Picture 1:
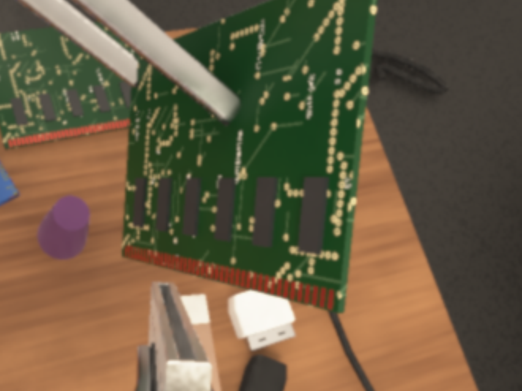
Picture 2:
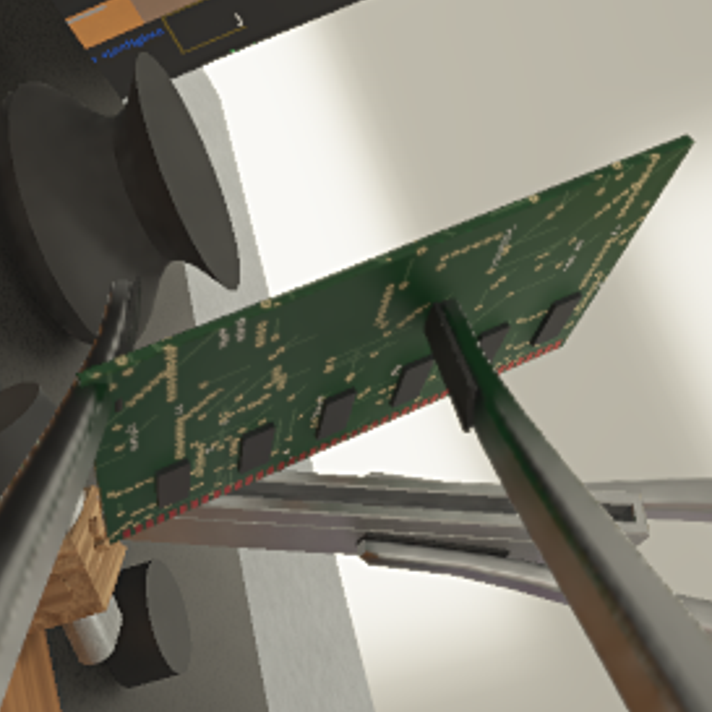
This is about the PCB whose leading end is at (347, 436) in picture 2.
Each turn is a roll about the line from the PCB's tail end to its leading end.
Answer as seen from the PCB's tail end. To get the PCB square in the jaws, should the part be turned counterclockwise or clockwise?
clockwise
